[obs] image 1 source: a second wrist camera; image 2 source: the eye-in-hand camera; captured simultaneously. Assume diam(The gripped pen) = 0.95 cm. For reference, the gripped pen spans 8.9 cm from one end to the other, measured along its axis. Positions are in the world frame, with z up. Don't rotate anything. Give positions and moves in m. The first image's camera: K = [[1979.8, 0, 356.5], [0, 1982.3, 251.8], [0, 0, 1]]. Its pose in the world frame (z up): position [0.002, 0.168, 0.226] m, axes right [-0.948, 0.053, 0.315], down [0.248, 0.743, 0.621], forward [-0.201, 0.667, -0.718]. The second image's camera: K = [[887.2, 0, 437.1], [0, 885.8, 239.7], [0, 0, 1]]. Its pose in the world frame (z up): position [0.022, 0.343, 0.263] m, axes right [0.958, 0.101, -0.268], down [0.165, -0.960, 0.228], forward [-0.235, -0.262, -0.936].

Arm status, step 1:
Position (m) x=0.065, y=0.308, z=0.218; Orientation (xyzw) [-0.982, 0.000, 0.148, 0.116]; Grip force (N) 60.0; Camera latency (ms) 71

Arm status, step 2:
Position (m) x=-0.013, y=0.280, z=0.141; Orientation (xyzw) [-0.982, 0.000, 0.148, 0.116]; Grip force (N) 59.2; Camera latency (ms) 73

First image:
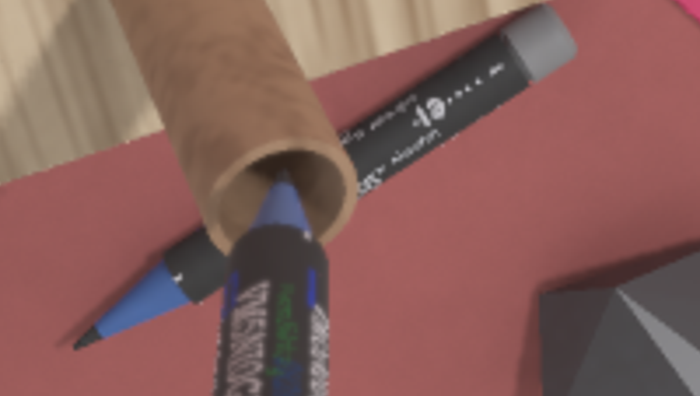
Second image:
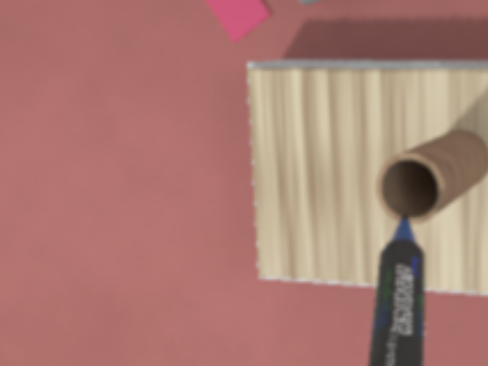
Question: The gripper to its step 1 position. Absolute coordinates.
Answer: x=0.065, y=0.308, z=0.218

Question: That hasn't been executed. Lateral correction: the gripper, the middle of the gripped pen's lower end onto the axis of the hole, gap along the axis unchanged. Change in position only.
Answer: x=0.000, y=0.006, z=0.000
